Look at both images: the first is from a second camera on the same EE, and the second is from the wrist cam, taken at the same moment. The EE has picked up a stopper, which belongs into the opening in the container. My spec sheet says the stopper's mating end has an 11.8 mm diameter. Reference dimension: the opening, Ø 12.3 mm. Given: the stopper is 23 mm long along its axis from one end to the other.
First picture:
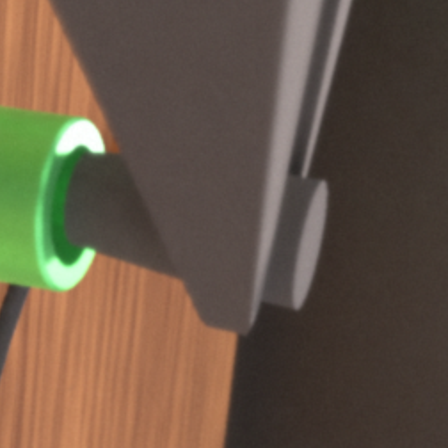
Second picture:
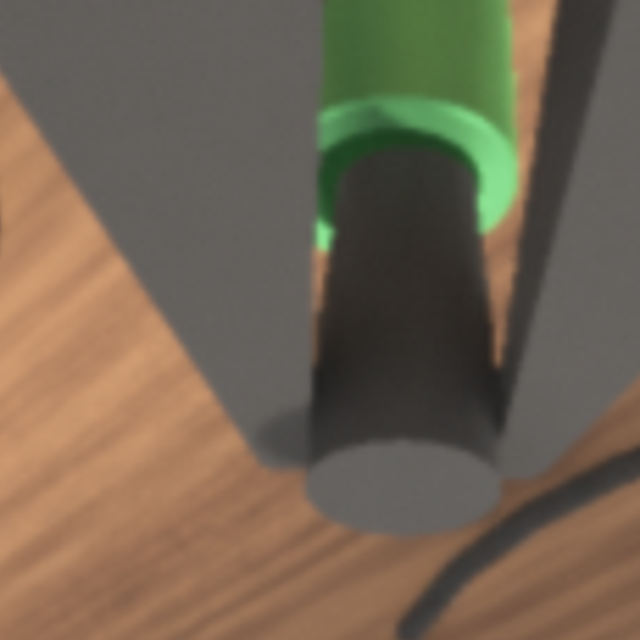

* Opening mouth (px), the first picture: (75,206)
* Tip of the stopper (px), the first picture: (82,198)
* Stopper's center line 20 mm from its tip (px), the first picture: (276,238)
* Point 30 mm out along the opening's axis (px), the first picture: (374,252)
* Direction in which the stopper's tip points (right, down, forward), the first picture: [-0.96, -0.22, 0.17]
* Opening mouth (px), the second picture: (391,187)
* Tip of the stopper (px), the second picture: (407,190)
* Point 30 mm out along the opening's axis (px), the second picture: (397,569)
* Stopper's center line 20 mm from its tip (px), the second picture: (403,444)
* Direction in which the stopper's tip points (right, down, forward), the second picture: [0.05, -0.90, 0.43]
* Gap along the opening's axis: 0.4 mm
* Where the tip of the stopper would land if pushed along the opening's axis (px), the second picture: (406,186)
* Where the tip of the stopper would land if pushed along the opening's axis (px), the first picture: (79,197)

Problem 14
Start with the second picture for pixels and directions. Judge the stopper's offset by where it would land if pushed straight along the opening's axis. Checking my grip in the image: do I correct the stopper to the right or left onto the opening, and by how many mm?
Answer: Left, 1.0 mm

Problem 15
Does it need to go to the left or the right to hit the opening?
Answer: left

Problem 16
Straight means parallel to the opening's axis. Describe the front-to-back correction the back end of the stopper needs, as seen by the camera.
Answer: Leaning toward the camera

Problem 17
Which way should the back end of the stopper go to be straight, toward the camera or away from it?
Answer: Toward the camera, by 3°.

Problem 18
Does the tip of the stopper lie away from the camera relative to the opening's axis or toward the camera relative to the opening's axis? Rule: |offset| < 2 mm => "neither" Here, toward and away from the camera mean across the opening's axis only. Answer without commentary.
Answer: neither

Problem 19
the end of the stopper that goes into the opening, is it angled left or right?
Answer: right

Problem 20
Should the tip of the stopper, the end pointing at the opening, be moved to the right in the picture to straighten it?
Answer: No
